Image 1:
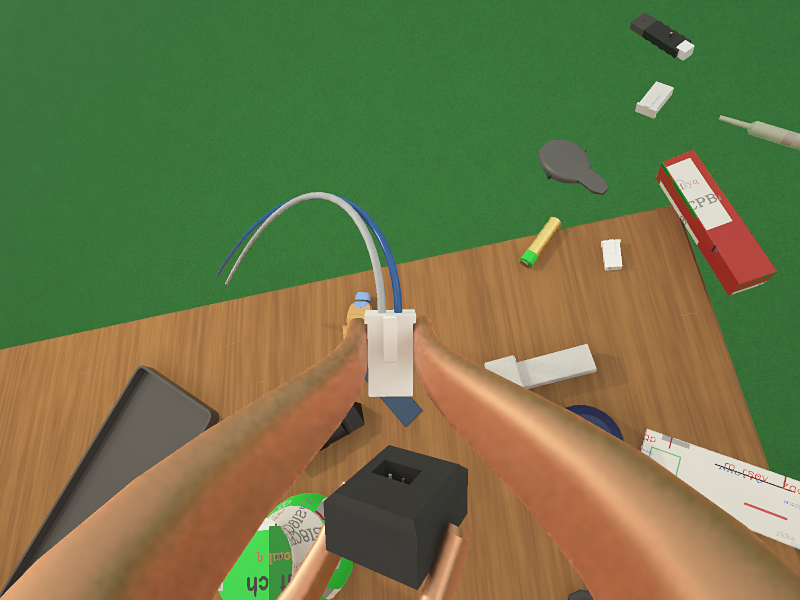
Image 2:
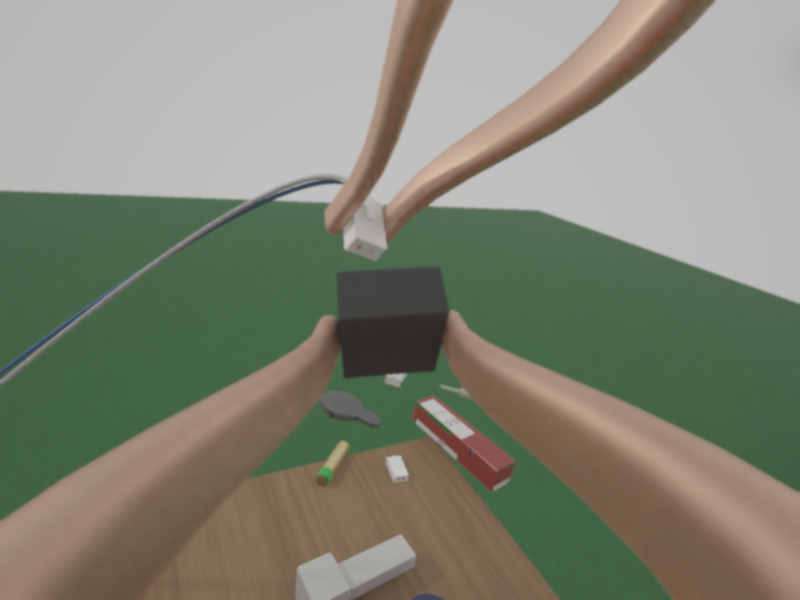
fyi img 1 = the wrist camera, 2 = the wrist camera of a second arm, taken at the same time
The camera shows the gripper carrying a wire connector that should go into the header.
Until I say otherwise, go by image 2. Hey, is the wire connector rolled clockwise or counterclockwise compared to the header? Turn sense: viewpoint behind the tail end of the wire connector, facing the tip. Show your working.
Across its tip, its midline runs from (350, 243) to (381, 255)
Matched to the header, that would run from (347, 250) to (384, 248)
So it's rolled about 32° counterclockwise
Answer: counterclockwise
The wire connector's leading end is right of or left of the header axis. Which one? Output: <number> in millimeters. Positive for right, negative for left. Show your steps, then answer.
Tip at (366, 249), header at (378, 303)
Gap along the axis ≈ 21.9 mm
Pushed straight in, it lands at (371, 306)
Its miss has a component of 7.4 px left
Scale that way ≈ 3.51 px/mm
Offset = 7.4 / 3.51 = 2.1 mm
Answer: -2.1
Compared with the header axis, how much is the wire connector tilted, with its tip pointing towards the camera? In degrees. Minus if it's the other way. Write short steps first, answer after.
Tip at (366, 249)
20 mm back along its center line: (362, 206)
If it were straight, that would be at (361, 205)
The difference has a component of 0.9 px farther from the camera
At about 2.21 px/mm, that's 0.9 / 2.21 = 0.4 mm
Its tail end leans asin(0.4 / 20) = 1° that way, so its tip points closer to the camera
Answer: 1
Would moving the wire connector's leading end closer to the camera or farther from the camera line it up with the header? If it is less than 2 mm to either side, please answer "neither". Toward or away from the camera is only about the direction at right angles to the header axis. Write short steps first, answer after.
Image 2: tip at (366, 249), header at (378, 303)
Image 1: tip at (390, 392), header at (396, 471)
Let g be the gap along the axis, d the offset away from image 2's camera, and s the offset to the right in image 2
s ≈ -2.1 mm
In image 2 it looks 17.3 mm out along the axis: 0.82 g - 0.58 d - 0.01 s = 17.3
In image 1 it looks 19.7 mm out along the axis: 0.85 g + 0.43 d - 0.3 s = 19.7
Solving: g = 21.9 mm, d = 1.1 mm
Answer: neither
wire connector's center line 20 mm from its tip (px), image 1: (390, 318)
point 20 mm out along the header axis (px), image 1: (395, 402)
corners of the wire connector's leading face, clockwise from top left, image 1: (369, 387), (411, 387), (413, 396), (368, 397)
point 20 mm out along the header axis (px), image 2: (373, 251)
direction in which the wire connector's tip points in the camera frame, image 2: [0.11, 0.80, -0.60]
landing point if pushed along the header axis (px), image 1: (392, 467)
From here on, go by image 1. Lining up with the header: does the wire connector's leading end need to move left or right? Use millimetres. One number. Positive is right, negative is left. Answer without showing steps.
1.1
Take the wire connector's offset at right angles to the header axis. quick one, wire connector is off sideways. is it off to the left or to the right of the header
to the left
